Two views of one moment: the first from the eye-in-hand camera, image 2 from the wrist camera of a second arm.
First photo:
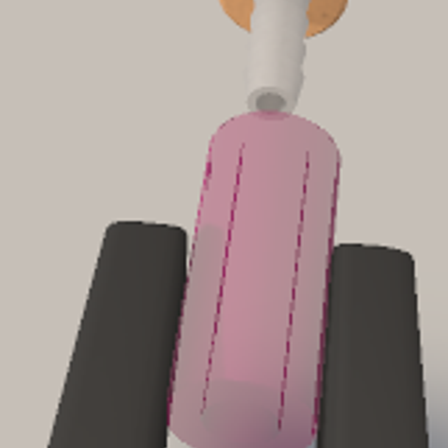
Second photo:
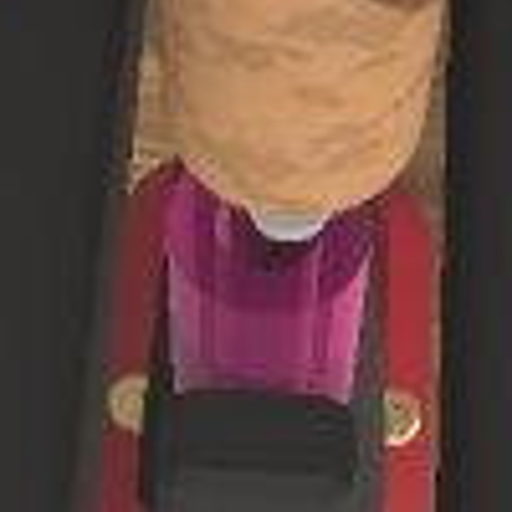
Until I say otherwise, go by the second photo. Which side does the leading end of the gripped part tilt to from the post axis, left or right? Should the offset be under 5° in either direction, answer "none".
none

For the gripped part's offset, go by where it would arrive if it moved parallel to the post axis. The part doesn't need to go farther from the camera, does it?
No, it doesn't.

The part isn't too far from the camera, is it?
Yes, it is.
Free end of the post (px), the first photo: [271, 104]
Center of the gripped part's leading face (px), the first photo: [274, 154]
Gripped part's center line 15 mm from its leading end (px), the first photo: [256, 297]
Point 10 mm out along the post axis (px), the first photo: [262, 191]
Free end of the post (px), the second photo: [288, 204]
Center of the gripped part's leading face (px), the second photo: [269, 222]
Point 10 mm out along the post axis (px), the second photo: [285, 266]
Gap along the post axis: 4.9 mm
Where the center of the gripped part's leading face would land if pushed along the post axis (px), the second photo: [270, 190]
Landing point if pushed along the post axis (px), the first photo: [278, 112]
